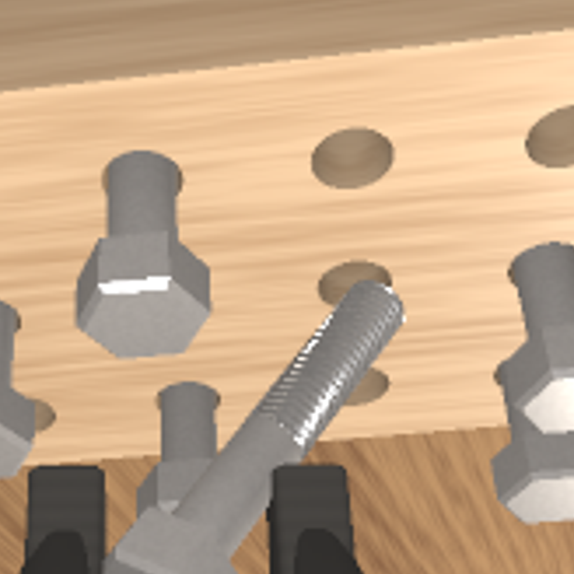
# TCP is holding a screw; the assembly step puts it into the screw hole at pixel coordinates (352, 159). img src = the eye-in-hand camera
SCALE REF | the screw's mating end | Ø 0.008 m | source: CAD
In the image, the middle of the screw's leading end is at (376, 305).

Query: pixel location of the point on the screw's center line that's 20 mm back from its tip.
(300, 404)

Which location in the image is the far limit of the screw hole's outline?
(356, 188)

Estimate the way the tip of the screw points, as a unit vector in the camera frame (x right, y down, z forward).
[0.52, -0.64, 0.57]

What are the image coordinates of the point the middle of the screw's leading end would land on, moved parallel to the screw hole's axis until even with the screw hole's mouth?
(373, 282)

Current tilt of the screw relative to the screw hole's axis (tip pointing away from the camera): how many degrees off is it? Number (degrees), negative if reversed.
16

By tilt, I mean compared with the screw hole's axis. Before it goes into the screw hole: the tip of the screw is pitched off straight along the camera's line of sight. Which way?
Away from the lens

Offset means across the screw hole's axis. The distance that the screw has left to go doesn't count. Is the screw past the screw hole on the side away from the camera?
Yes

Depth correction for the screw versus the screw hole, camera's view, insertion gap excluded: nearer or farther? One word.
nearer

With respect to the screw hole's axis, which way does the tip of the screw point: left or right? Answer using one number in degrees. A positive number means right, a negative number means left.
30
